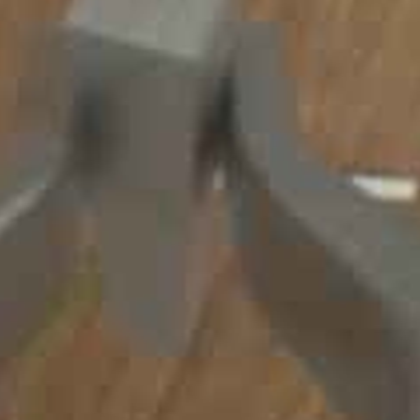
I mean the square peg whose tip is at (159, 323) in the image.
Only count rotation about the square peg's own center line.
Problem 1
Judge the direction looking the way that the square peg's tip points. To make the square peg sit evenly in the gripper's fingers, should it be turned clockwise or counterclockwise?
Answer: counterclockwise

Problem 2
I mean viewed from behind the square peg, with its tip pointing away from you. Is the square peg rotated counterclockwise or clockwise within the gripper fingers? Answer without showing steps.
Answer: clockwise
